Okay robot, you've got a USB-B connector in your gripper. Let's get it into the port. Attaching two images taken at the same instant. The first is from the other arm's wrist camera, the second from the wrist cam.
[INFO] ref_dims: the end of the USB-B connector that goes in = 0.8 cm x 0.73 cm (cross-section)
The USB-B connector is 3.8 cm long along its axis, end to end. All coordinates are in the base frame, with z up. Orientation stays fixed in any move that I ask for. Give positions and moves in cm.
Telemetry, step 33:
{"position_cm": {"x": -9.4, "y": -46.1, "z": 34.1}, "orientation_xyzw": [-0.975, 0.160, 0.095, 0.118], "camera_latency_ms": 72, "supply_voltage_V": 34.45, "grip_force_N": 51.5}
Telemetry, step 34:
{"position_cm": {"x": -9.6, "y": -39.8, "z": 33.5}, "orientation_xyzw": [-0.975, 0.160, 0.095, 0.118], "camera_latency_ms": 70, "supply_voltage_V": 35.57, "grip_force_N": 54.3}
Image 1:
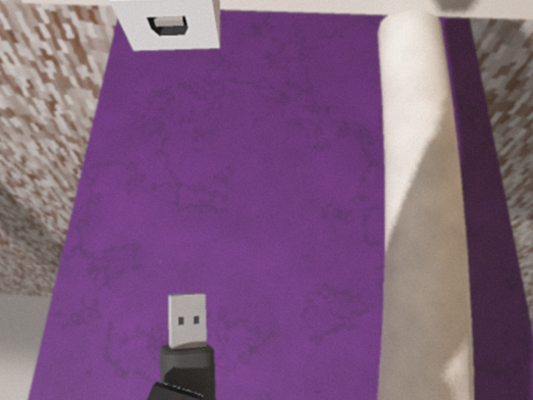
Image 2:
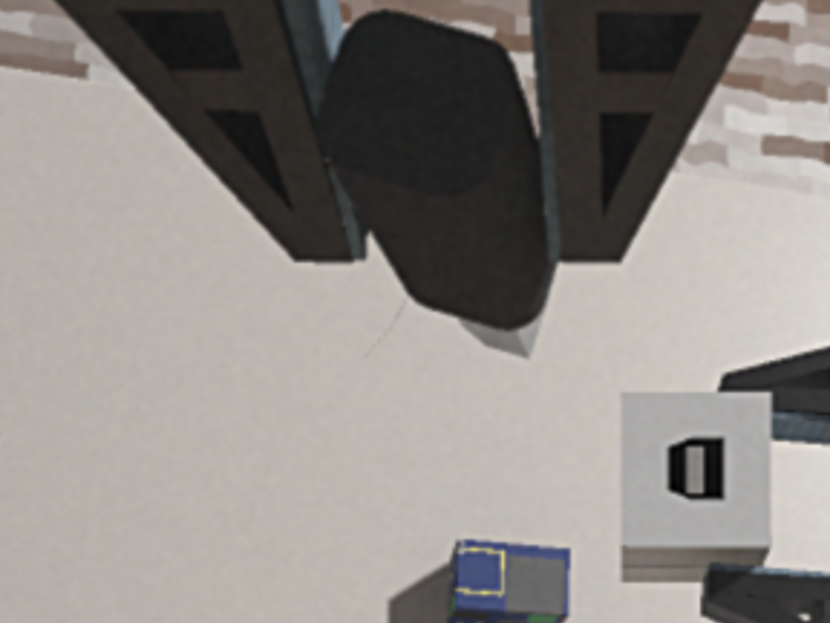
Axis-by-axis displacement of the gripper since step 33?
{"x": -0.2, "y": 6.3, "z": -0.6}

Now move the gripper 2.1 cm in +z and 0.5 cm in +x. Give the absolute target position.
{"x": -9.1, "y": -39.8, "z": 35.6}
